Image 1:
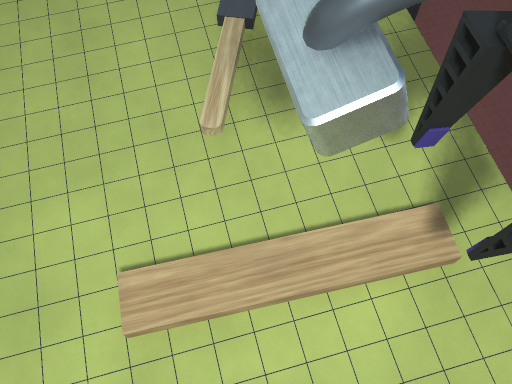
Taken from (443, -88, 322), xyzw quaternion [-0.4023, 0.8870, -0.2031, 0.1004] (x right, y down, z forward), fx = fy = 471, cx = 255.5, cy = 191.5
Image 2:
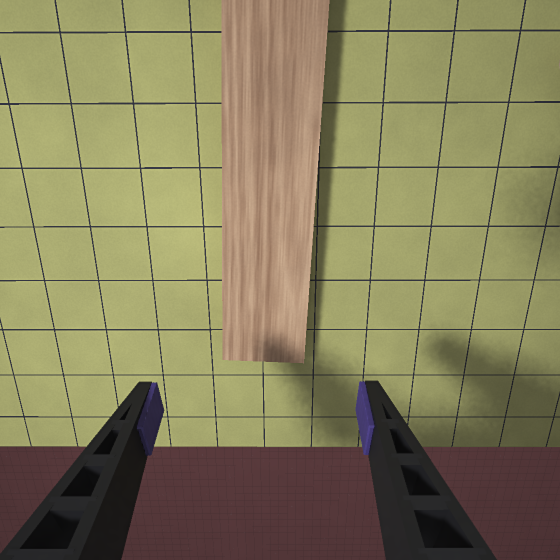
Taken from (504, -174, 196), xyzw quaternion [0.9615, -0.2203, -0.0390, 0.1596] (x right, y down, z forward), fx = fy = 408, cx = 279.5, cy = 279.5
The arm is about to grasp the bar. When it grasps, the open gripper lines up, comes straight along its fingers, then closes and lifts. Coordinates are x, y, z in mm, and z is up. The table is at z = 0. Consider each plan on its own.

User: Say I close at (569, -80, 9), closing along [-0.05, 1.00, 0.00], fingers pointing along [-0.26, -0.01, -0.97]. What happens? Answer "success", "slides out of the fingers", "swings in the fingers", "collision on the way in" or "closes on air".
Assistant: slides out of the fingers

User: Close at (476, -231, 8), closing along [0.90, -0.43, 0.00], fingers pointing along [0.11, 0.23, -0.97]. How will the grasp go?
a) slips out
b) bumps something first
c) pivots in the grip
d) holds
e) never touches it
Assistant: d

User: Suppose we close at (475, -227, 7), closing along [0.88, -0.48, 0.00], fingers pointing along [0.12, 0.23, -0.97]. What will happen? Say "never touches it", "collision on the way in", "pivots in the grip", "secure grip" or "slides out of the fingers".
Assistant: secure grip

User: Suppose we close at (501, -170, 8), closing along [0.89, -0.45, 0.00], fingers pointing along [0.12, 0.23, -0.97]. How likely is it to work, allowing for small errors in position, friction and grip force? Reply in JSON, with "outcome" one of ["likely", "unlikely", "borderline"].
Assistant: {"outcome": "likely"}

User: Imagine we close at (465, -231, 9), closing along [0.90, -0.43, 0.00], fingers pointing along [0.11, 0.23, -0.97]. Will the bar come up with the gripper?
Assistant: Yes.

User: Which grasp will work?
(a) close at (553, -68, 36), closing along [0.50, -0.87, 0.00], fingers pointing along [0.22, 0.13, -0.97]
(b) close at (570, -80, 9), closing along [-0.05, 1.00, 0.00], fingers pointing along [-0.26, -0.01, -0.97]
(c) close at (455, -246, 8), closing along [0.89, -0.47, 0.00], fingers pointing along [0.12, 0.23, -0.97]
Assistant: (c)

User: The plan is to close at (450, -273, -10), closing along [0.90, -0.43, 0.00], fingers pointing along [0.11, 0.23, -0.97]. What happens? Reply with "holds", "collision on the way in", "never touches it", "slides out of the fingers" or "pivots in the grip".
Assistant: collision on the way in

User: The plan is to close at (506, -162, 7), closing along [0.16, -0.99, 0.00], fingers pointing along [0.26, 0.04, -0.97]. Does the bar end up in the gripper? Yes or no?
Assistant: No

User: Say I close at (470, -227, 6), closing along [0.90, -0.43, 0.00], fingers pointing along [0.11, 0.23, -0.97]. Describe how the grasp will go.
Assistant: It's held firmly, and lifts cleanly.
